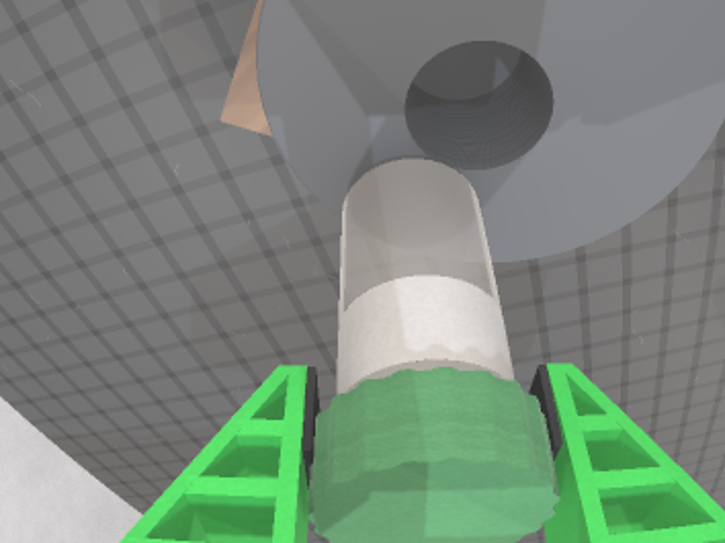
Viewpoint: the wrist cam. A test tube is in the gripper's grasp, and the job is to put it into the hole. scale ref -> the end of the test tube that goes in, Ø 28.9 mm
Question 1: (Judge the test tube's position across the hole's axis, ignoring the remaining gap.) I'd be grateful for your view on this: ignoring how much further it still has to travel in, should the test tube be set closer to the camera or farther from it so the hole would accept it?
closer

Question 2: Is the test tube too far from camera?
Yes

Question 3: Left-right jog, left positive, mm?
-18 mm
